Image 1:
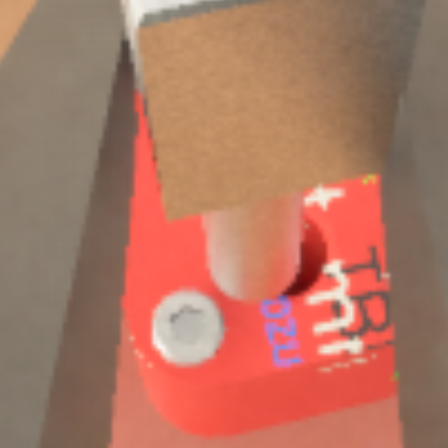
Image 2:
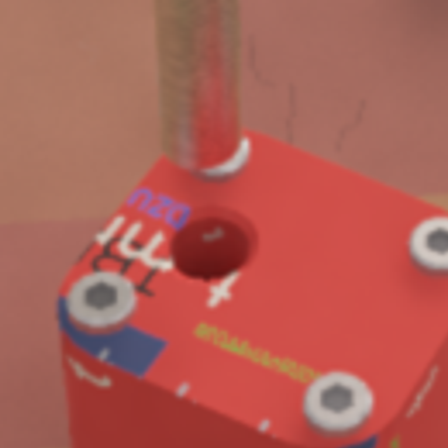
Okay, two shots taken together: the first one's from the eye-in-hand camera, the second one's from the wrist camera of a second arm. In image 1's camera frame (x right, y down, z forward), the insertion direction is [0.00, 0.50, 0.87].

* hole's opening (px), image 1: x=283, y=250
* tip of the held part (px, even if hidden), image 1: x=253, y=257
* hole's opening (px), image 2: x=209, y=244
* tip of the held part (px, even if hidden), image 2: x=201, y=144
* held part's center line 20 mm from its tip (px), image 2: x=197, y=13
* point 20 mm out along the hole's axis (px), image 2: x=205, y=121
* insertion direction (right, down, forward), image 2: [-0.14, 0.71, 0.69]
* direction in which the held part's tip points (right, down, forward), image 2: [-0.14, 0.71, 0.69]
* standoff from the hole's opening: 11.2 mm
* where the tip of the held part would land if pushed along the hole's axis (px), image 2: x=204, y=211
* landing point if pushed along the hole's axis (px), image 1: x=253, y=287

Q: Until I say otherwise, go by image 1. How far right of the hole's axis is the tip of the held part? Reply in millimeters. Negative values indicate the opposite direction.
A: -2.8

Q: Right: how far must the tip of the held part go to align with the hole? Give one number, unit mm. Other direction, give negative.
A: 2.8

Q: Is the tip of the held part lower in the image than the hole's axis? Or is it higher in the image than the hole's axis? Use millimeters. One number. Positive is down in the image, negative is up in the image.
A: 3.5

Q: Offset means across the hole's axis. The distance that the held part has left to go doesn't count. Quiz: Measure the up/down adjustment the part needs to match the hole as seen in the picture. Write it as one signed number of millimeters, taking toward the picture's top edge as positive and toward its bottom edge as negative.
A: +3.5 mm

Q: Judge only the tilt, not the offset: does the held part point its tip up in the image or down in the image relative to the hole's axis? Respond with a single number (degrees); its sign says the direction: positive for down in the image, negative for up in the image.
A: 0

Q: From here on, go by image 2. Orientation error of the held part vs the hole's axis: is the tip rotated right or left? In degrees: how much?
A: 0°

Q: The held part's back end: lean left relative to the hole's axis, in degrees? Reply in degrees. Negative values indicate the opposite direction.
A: 0
